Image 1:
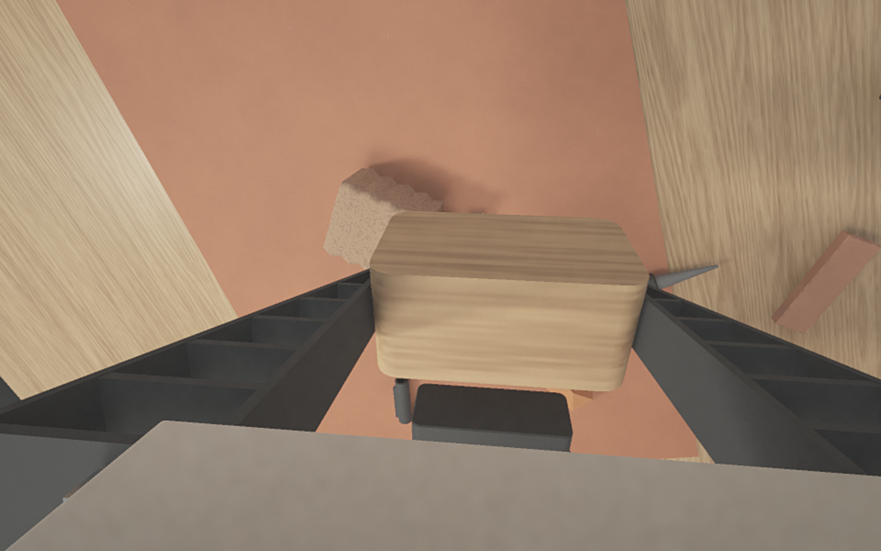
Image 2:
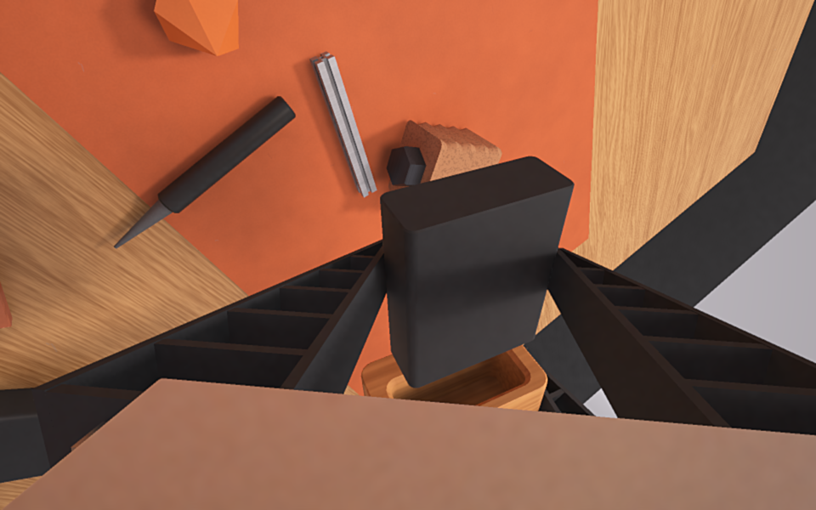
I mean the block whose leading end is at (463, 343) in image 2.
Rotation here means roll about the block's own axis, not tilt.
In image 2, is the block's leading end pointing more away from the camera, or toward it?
Away

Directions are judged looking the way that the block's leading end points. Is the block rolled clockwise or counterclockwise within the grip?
Counterclockwise

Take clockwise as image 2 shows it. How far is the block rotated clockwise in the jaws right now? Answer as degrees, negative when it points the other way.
-30.9

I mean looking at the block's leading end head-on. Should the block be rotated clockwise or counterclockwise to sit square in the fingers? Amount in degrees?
30.9° counterclockwise
